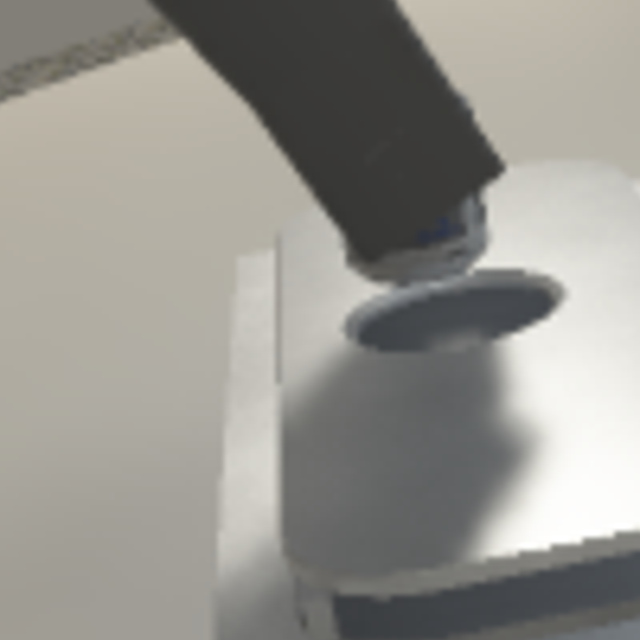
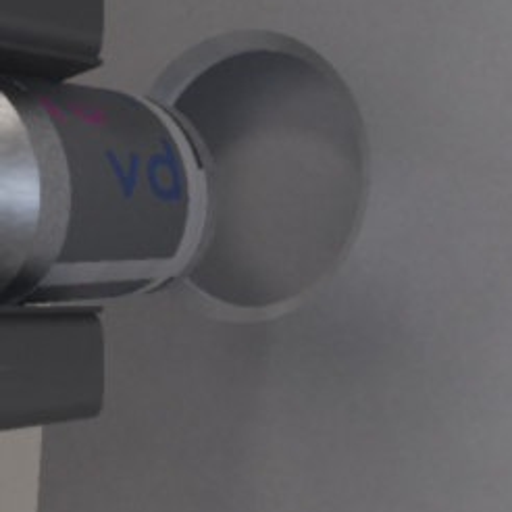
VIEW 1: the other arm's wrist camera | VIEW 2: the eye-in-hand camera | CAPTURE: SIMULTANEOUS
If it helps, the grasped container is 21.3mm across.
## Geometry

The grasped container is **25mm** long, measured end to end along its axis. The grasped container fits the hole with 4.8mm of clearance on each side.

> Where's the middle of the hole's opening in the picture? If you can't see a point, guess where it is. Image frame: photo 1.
(454, 308)

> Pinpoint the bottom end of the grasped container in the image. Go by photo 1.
(419, 262)

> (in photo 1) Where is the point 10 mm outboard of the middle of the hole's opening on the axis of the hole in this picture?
(443, 246)

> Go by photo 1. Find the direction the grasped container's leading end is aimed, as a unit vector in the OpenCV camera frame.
[0.10, 0.85, 0.52]

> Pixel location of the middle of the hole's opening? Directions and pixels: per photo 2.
(241, 176)

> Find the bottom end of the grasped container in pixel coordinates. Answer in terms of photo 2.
(148, 195)

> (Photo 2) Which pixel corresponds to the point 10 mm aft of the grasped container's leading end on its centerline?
(71, 192)

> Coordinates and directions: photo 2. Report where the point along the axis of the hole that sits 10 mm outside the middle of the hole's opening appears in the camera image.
(177, 163)

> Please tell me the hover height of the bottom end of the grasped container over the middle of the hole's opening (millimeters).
9

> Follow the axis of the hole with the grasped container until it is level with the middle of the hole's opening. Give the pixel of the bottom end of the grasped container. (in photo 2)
(210, 204)

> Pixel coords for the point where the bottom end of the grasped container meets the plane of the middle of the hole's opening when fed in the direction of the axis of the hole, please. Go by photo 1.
(429, 320)

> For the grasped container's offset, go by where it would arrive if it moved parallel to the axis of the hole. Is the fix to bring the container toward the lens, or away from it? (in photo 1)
Away from the lens, 4 mm.

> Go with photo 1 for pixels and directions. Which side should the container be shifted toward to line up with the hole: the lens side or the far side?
the far side

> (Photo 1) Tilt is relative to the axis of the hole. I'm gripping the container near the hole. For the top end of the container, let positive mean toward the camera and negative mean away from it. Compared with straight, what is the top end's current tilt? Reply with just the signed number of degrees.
5

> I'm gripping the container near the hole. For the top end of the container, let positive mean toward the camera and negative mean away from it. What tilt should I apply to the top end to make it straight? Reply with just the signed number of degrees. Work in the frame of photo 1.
-5

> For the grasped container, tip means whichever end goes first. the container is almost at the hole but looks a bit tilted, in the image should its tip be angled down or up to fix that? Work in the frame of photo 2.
its tip should be angled down.

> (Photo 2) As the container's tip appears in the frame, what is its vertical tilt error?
Tip tilted up

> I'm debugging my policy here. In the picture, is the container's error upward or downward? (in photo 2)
Downward
